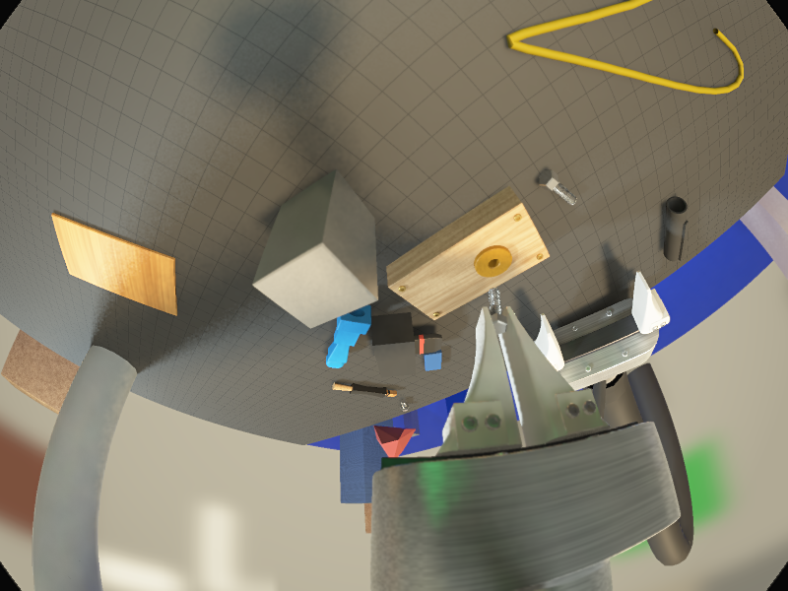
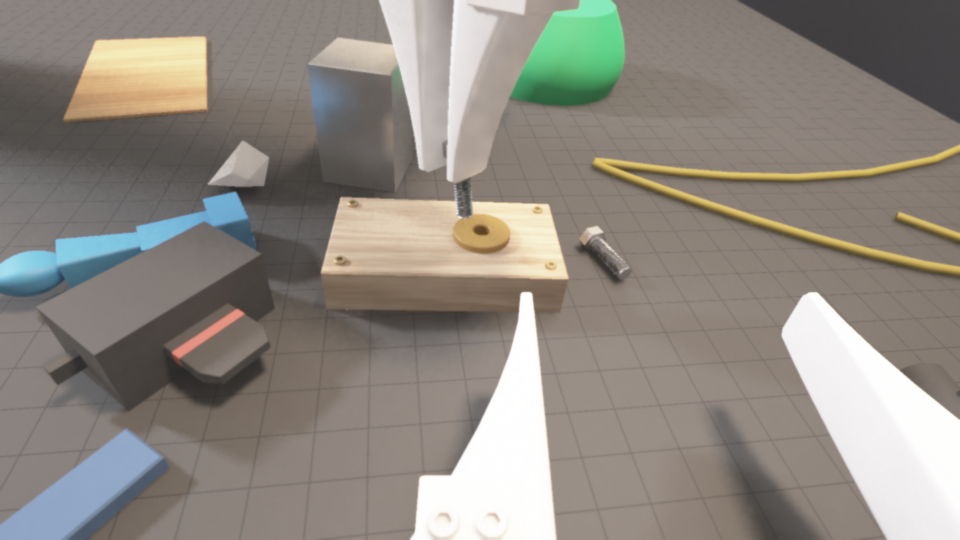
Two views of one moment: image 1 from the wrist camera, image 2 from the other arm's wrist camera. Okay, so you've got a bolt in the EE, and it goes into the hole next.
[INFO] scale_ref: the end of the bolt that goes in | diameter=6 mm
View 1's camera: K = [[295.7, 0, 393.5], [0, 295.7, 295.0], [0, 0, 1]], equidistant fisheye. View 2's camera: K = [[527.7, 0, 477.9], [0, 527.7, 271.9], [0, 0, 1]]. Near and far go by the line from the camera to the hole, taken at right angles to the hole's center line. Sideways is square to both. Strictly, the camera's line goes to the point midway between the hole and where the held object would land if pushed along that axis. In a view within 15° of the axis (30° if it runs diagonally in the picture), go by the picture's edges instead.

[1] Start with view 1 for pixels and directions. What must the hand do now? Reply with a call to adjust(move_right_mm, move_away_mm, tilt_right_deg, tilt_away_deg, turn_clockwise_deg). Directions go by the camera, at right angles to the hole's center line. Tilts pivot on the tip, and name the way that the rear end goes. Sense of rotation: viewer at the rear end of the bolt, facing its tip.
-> adjust(5.5, -8.0, 10, 12, 0)
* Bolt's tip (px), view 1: (494, 291)
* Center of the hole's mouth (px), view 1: (494, 263)
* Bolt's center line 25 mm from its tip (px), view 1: (496, 327)
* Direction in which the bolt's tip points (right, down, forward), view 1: [0.18, -0.69, 0.70]
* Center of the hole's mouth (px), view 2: (481, 229)
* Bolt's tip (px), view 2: (465, 215)
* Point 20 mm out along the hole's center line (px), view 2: (486, 182)
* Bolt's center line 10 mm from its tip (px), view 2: (462, 187)
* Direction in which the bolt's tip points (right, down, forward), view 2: [0.07, 0.88, 0.47]
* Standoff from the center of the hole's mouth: 10.7 mm
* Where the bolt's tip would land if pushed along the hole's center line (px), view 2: (463, 240)
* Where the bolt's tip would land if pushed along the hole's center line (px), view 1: (488, 276)

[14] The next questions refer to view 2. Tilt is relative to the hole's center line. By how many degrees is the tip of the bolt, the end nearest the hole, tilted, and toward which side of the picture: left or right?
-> 8.7° to the right
